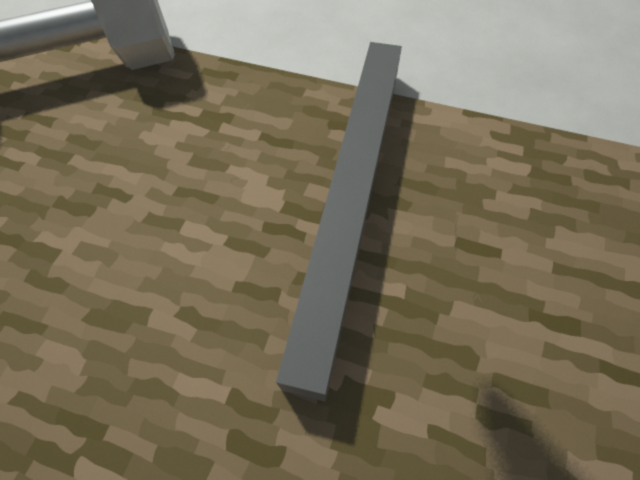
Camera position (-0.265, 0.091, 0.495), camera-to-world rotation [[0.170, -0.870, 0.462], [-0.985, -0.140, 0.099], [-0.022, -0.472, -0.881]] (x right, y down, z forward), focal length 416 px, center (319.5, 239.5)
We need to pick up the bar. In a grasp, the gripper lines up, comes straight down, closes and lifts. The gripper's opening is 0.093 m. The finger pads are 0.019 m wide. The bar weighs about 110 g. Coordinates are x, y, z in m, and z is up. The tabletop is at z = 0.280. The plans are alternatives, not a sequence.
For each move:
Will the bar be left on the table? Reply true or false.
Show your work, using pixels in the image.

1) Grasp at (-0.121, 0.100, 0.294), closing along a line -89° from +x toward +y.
Open fingertips: (276, 177) and (433, 196)
Their height above the table: 0.014 m
Way in: clear.
The fingers overlap it by 0.010 m from their tips.
Width at the pads: 0.023 m
Once gripped, the pads press on it head-on.
Weight: about 110 g
Center of mass: (351, 189), 0.001 m horizontally from the middle of where it's gripped
The pads can hold that.
Answer: false

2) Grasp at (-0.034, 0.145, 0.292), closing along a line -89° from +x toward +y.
Open fingertips: (241, 73) and (371, 85)
Their height above the table: 0.012 m
Way in: a finger hits the bar at (384, 60).
Answer: true
